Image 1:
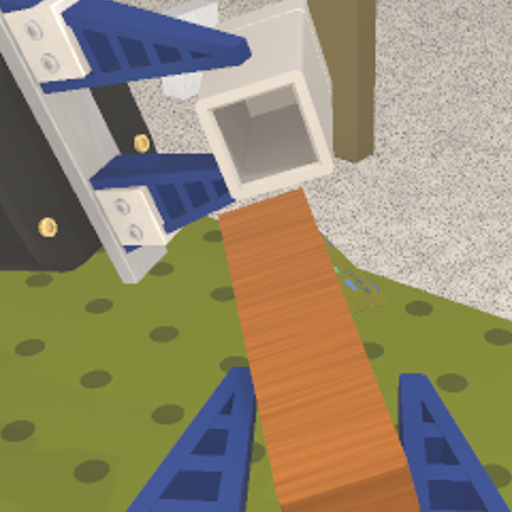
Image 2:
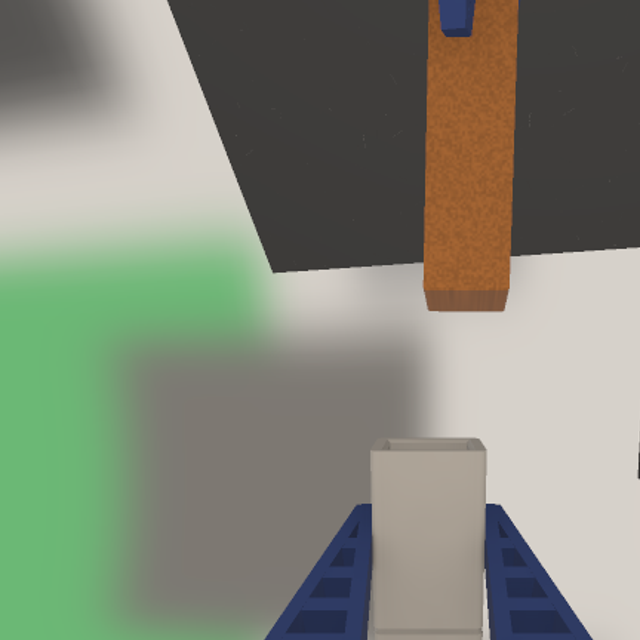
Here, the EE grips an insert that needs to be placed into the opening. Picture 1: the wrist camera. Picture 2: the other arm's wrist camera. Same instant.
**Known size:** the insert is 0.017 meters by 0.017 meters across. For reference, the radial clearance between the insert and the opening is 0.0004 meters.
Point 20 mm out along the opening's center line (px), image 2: (428, 350)
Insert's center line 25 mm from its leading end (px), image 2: (469, 177)
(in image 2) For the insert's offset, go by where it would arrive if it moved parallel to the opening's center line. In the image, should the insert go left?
Yes
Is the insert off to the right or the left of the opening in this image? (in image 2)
The right
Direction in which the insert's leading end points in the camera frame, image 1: [-0.19, -0.61, 0.77]
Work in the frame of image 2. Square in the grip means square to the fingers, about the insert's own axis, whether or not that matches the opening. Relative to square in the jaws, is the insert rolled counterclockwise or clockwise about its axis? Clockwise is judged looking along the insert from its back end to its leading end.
Counterclockwise
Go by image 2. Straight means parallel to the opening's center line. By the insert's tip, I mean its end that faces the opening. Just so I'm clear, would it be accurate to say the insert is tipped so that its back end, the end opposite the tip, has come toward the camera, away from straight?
No
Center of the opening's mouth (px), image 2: (428, 443)
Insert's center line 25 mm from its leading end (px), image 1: (291, 303)
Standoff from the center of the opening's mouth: 30 mm
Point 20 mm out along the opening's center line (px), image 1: (261, 180)
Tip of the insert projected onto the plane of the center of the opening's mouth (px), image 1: (277, 170)
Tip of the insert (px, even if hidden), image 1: (272, 238)
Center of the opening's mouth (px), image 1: (265, 138)
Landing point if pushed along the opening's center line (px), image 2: (464, 444)
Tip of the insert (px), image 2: (466, 301)
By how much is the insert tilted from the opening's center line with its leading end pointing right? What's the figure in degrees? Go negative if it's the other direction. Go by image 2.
-1
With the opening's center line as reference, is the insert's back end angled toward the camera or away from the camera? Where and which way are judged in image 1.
Toward
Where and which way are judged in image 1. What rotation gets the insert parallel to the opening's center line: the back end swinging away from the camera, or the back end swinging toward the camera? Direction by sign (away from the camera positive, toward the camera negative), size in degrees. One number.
3
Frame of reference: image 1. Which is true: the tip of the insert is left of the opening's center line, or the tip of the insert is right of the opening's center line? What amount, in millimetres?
3 mm right
